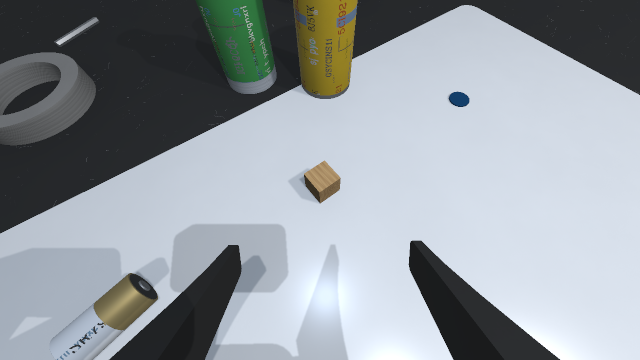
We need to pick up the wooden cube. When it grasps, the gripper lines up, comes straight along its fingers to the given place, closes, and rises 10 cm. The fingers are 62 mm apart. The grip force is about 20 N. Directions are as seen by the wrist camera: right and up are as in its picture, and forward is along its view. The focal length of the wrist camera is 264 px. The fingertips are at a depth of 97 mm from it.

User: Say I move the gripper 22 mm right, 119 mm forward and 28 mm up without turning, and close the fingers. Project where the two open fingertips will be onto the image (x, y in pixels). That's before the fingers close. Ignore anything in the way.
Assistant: (310, 180) and (386, 177)

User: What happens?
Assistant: A finger hits the wooden cube on the way in.

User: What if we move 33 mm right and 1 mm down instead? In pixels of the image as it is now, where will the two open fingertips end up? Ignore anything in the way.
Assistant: (330, 259) and (499, 255)

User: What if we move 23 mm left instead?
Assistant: (178, 257) and (347, 253)

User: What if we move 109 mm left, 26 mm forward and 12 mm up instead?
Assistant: (23, 216) and (156, 212)

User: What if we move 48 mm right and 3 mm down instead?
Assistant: (370, 265) and (540, 261)

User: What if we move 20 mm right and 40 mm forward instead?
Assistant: (301, 234) and (420, 231)

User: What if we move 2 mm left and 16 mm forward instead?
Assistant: (246, 246) and (392, 243)

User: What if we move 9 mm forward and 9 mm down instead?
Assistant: (247, 274) and (401, 270)
